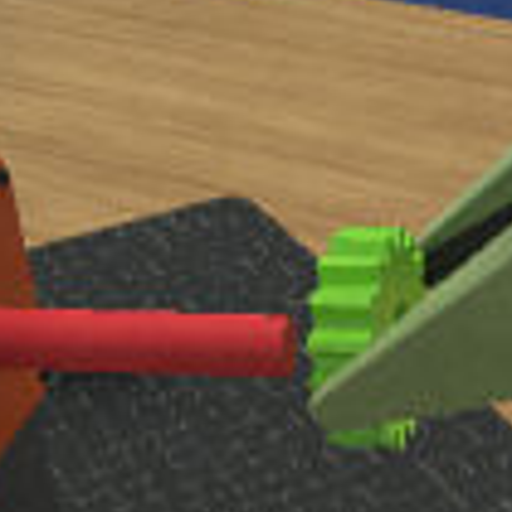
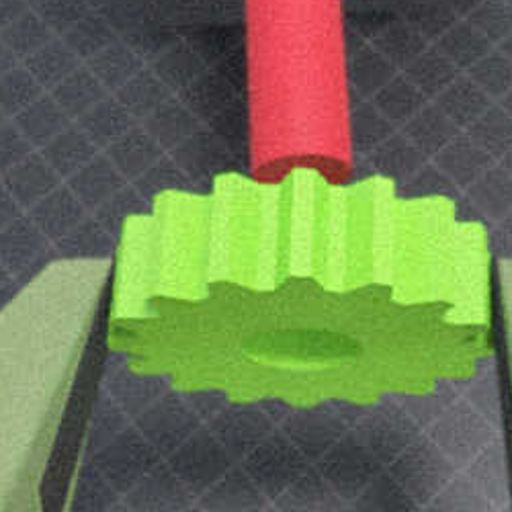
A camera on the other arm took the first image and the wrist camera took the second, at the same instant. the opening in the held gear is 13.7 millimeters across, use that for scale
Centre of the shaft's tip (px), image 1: [289, 346]
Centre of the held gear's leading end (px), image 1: [344, 336]
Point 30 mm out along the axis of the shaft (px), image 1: [441, 351]
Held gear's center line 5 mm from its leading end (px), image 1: [369, 336]
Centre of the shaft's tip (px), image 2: [302, 174]
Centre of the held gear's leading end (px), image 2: [305, 252]
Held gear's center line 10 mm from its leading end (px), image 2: [302, 335]
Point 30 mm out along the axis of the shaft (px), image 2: [315, 422]
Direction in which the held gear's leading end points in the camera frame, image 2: [0.00, -0.84, 0.54]
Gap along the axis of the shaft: 11 mm
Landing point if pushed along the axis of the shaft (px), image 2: [301, 165]
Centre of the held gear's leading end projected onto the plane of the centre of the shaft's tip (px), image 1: [288, 334]
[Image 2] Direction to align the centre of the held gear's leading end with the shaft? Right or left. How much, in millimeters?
0 mm
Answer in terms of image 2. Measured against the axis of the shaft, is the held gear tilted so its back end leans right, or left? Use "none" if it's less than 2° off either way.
Left
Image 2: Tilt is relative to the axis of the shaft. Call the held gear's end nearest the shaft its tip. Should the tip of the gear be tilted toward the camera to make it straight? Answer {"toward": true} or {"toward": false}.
{"toward": true}
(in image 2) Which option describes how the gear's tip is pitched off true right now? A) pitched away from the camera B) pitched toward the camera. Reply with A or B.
A
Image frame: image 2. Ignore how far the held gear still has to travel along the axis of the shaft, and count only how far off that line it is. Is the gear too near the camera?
Yes
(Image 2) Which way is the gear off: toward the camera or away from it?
Toward the camera, 3 mm.
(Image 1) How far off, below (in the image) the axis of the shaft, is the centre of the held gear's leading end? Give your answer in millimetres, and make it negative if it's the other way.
-2
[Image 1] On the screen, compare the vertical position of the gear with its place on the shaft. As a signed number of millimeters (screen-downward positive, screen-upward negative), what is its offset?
-2 mm
